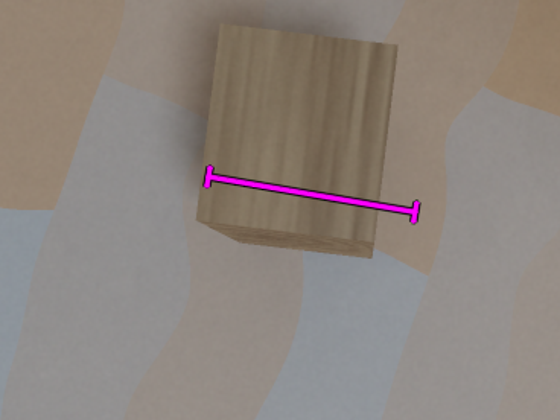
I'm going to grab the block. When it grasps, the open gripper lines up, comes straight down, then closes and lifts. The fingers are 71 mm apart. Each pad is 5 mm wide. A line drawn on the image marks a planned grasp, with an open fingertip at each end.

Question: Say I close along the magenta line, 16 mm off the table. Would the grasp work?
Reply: Yes.
